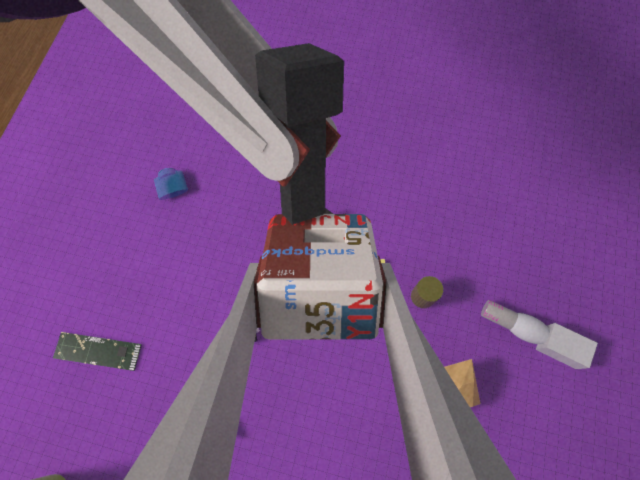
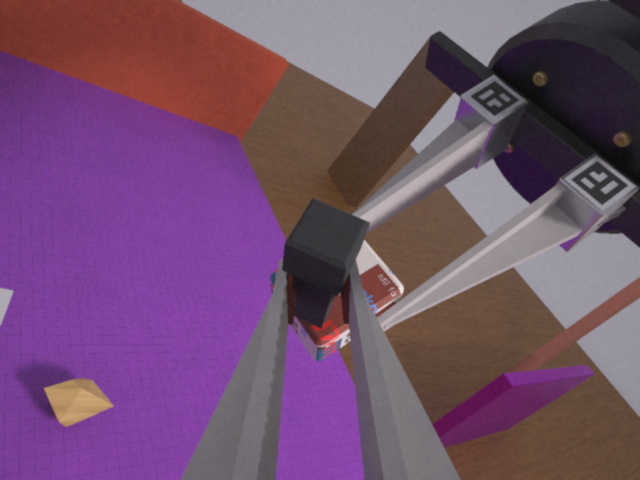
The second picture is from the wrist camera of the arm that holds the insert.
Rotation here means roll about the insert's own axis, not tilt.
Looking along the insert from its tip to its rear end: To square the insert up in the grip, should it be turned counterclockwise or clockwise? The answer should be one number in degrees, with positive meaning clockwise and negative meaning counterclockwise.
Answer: 25
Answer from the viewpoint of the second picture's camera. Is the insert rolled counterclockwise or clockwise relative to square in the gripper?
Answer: Clockwise
